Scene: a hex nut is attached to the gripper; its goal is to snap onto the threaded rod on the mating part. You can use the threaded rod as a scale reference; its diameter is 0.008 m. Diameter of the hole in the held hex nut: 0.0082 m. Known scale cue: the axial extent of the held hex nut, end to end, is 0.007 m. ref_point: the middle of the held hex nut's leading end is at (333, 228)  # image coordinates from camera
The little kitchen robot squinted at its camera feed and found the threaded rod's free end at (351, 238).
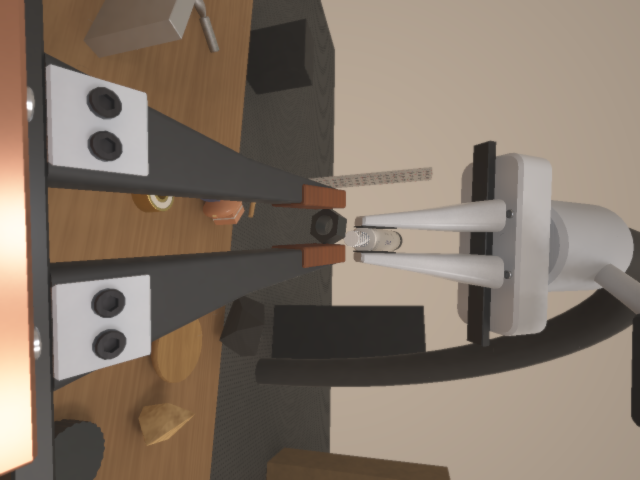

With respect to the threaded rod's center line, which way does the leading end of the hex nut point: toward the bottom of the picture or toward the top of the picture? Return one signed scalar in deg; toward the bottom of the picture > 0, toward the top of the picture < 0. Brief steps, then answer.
Leading end at (333, 228)
10 mm back along its center line: (319, 223)
If it were straight, that would be at (324, 227)
The difference has a component of 3.4 px toward the top of the picture
At about 2.59 px/mm, that's 3.4 / 2.59 = 1.3 mm
Its back end leans asin(1.3 / 10) = 7° that way, so its leading end points toward the bottom of the picture
Final answer: 7
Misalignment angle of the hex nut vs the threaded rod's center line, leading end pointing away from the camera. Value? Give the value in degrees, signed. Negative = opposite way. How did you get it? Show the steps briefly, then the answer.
Leading end at (333, 228)
10 mm back along its center line: (319, 223)
If it were straight, that would be at (324, 227)
The difference has a component of 5.5 px further from the camera
At about 2.39 px/mm, that's 5.5 / 2.39 = 2.3 mm
Its back end leans asin(2.3 / 10) = 13° that way, so its leading end points nearer to the camera
Final answer: -13
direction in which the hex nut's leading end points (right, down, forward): [0.57, 0.16, 0.81]
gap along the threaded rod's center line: 24.3 mm
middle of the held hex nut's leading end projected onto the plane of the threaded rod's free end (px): (350, 230)
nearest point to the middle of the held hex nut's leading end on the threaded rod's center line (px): (333, 237)
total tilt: 15 degrees
